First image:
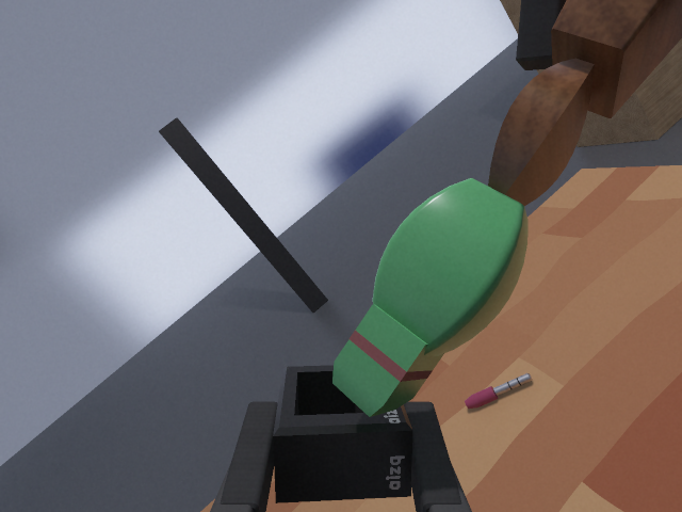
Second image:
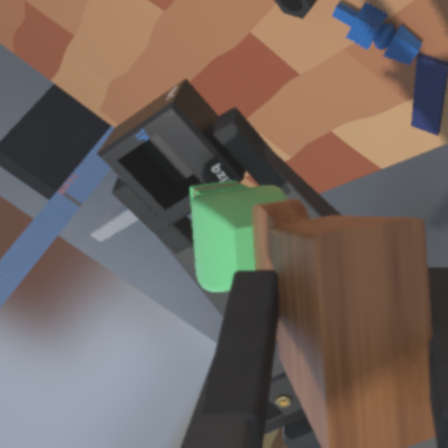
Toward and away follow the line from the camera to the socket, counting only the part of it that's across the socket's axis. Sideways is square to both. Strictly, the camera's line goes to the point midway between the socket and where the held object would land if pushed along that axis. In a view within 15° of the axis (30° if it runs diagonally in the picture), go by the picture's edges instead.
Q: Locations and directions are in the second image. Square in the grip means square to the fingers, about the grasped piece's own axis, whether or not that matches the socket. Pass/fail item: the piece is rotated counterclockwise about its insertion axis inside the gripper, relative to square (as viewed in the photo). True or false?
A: True
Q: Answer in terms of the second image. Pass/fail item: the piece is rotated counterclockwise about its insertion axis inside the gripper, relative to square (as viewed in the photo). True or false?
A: True
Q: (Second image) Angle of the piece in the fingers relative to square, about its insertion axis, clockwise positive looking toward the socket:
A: -3°
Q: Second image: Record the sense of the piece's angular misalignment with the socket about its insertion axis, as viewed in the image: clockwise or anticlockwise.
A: clockwise
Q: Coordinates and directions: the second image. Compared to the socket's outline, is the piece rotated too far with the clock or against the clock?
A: with
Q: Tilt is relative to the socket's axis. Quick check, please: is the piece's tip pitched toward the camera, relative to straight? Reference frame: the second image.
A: No
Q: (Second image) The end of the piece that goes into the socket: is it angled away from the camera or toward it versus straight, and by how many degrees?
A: Away from the camera, 32°
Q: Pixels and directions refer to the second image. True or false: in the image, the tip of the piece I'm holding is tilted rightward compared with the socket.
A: False
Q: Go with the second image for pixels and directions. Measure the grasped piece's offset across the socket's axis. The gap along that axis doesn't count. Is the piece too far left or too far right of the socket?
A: right
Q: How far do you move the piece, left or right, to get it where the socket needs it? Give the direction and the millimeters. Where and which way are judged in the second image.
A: 16.4 mm left
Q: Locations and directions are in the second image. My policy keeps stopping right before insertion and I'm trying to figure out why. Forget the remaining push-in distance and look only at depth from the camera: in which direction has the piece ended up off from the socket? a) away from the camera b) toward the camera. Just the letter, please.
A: a
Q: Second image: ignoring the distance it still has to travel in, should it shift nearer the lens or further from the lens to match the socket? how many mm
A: nearer the lens, 1.9 mm
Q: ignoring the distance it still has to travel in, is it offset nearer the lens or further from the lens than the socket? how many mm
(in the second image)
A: further from the lens, 1.9 mm
